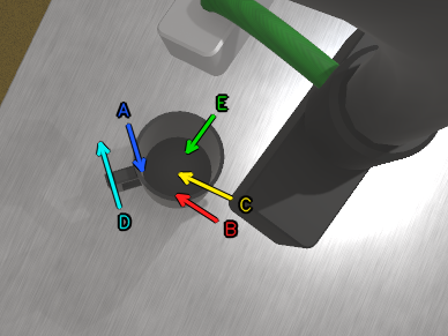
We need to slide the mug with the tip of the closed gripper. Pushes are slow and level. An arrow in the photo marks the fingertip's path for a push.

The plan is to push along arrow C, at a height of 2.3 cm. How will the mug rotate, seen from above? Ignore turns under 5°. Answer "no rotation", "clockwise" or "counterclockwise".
no rotation
